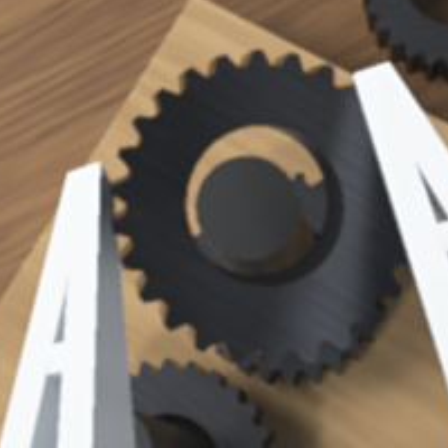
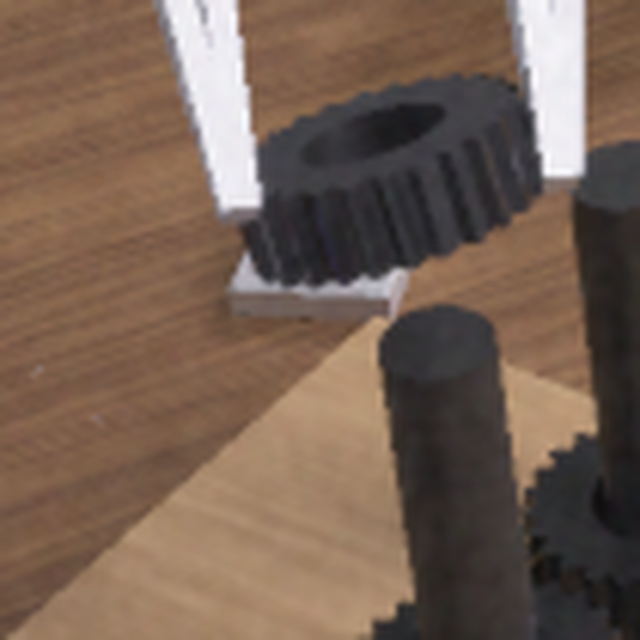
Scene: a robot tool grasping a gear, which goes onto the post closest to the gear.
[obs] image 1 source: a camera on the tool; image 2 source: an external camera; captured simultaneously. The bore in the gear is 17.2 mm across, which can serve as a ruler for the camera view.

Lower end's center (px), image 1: [253, 199]
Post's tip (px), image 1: [246, 206]
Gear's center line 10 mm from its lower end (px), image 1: [264, 204]
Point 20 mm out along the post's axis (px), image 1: [226, 168]
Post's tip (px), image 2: [436, 342]
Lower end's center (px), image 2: [401, 223]
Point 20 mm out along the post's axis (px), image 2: [416, 200]
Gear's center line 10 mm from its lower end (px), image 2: [374, 141]
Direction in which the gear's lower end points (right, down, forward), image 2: [0.26, 0.92, 0.30]
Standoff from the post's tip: 15.0 mm
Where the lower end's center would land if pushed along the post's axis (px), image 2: [416, 329]
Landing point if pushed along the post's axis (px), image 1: [267, 226]

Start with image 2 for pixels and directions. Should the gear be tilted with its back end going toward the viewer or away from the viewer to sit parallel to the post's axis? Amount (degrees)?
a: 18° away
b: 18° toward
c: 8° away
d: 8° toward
b

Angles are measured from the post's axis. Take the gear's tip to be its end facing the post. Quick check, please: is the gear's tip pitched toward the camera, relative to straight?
Yes

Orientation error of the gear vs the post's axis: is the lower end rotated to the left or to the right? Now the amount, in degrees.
Right, 9°

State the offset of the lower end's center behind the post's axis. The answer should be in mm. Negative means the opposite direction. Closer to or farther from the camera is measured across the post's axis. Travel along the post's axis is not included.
3.0

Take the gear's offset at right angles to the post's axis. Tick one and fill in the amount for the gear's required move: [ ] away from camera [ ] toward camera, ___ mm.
Toward camera, 3.0 mm
